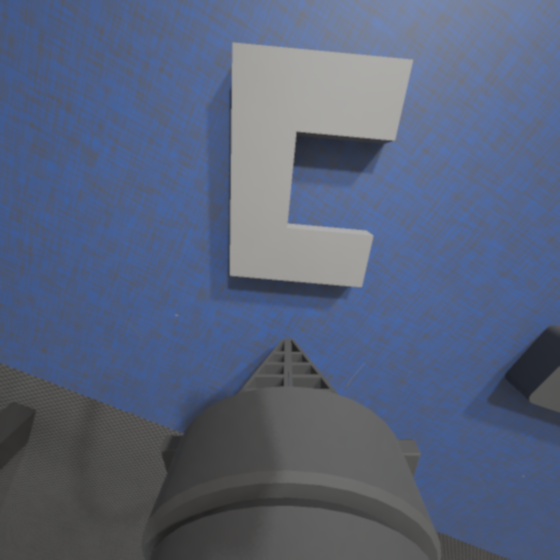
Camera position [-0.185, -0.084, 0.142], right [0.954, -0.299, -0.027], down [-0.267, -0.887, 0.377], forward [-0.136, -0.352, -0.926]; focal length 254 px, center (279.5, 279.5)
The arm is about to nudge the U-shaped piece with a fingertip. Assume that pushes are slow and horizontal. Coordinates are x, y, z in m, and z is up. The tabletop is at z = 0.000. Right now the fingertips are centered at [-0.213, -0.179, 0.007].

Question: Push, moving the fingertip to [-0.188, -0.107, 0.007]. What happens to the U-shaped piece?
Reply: It slides along with almost no turn.

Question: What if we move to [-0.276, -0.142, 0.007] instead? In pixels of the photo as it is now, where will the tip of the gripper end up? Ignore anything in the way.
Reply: [174, 318]
